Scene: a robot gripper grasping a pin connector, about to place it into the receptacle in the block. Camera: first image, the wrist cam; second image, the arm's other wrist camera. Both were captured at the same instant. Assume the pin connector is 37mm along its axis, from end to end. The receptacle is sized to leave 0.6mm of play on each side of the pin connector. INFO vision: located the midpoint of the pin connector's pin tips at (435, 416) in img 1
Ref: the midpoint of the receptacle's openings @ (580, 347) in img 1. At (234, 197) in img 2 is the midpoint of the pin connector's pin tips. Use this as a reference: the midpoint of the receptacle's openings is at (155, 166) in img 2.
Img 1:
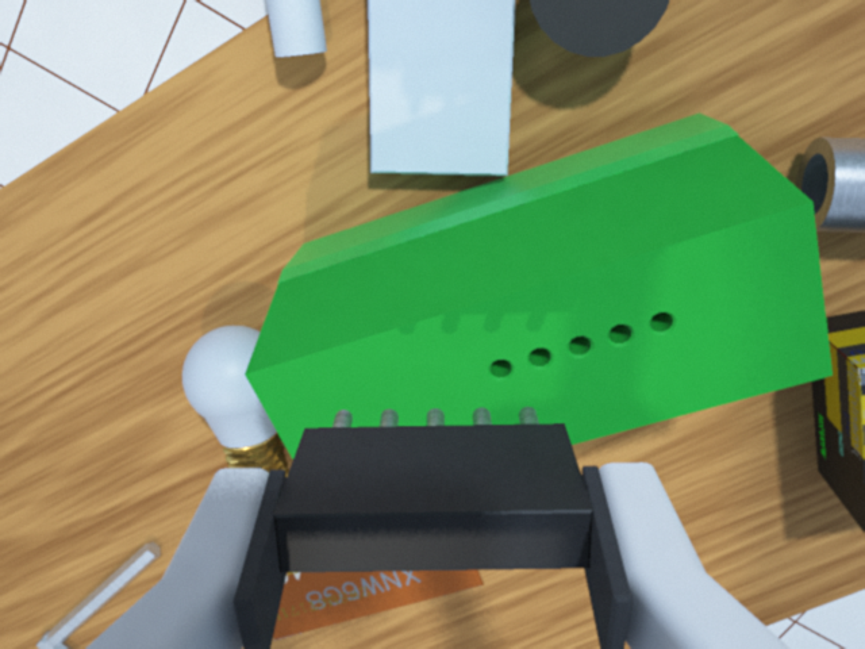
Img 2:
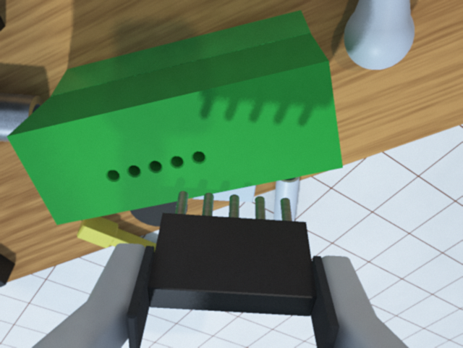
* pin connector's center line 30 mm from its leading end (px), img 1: (434, 513)
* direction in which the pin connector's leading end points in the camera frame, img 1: [0.01, -0.33, 0.94]
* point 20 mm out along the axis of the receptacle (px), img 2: (144, 198)
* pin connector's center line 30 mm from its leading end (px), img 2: (232, 279)
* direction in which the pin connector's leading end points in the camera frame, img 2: [0.02, -0.66, 0.75]
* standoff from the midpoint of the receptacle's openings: 19 mm
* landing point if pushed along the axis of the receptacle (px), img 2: (235, 168)
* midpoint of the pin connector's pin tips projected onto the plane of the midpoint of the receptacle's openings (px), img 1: (435, 357)

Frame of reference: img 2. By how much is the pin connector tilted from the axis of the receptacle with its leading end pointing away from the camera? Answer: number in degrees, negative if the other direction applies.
-11

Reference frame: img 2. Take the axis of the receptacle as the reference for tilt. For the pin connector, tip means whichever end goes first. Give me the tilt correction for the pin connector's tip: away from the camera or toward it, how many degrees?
Away from the camera, 11°

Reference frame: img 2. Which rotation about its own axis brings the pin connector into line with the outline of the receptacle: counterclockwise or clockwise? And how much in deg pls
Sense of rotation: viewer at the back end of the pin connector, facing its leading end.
counterclockwise, 18°

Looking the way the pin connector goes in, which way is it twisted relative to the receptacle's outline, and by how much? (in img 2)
Clockwise, 18°

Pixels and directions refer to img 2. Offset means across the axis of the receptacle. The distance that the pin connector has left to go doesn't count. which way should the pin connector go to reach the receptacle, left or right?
left

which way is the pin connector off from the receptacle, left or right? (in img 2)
right

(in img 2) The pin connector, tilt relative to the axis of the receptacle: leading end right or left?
left

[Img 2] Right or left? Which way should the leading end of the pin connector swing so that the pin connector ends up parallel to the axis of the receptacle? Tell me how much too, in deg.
right, 2°

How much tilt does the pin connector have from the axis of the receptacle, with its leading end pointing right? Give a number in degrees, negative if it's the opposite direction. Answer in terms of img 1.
-1

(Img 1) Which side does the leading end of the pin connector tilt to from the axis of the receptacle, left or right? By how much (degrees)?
left, 1°
